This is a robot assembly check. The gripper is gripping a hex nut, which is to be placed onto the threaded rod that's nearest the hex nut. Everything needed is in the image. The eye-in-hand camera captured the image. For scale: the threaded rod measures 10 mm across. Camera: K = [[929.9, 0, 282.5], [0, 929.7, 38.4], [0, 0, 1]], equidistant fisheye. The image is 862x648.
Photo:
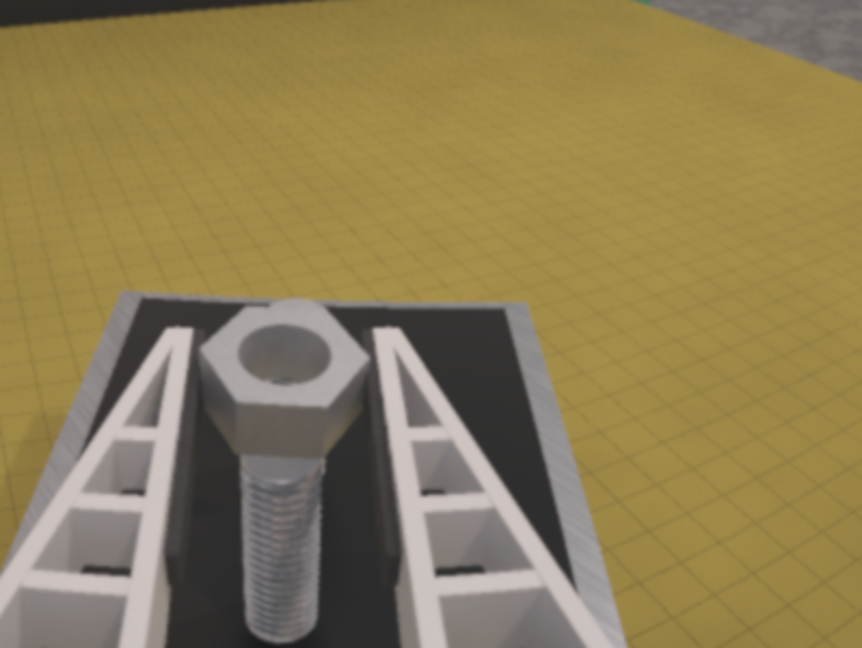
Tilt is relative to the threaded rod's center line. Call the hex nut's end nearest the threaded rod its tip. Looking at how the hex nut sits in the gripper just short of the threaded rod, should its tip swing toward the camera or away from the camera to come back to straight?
Its tip should swing 7° toward the camera.
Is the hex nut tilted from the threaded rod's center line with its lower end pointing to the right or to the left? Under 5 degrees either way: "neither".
neither
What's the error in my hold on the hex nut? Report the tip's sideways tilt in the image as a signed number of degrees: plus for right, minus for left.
-2°
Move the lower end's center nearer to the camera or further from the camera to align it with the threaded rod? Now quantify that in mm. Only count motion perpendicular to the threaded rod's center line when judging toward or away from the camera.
0 mm
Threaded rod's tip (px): (281, 455)
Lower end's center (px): (281, 408)
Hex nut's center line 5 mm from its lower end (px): (283, 376)
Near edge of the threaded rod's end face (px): (281, 481)
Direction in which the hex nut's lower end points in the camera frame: [-0.04, 0.93, 0.38]
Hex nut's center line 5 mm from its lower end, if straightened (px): (281, 373)
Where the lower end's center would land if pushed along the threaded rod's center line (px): (281, 455)
